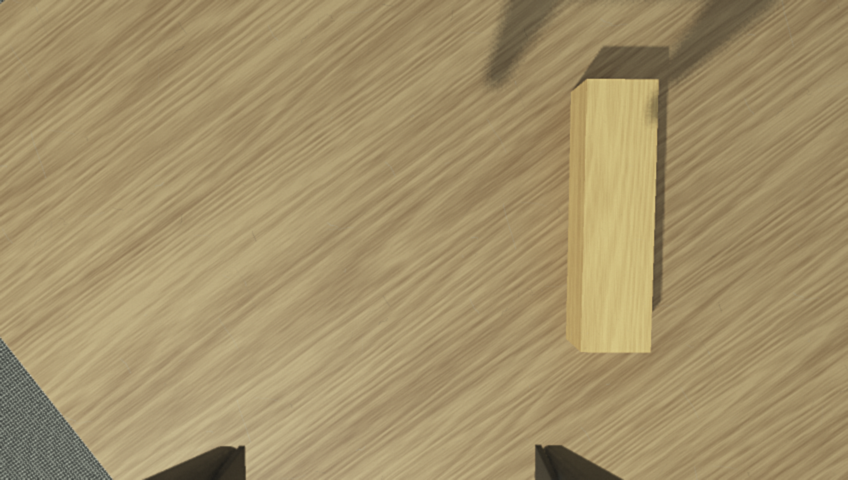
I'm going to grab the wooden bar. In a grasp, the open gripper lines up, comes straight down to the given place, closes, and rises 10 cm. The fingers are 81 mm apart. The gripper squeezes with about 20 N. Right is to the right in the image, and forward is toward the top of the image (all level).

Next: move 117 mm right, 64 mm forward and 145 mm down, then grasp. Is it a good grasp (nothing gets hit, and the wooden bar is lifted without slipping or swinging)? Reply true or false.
true
